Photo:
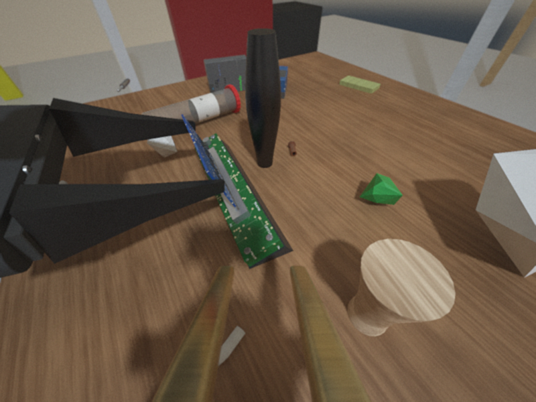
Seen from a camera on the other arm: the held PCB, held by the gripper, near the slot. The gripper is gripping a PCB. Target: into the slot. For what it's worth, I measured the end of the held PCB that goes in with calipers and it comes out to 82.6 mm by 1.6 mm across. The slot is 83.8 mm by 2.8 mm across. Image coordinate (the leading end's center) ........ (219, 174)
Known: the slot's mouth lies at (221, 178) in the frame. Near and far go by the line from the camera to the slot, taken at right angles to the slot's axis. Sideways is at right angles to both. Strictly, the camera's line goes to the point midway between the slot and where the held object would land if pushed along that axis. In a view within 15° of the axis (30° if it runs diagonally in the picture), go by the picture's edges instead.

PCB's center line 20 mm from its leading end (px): (207, 158)
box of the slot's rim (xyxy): [208, 152, 239, 210]
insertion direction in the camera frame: [0.31, 0.52, 0.79]
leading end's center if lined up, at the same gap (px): (219, 175)
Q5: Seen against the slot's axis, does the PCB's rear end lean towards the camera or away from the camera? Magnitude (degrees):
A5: 0°
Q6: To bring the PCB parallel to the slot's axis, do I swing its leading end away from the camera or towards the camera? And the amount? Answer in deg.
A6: 0°
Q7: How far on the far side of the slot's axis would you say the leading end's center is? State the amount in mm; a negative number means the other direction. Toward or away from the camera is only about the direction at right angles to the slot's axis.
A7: 0.0
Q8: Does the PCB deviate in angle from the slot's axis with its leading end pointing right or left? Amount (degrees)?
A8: 0°
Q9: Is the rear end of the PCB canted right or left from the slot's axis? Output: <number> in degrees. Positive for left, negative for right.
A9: 0
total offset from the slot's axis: 0.3 mm
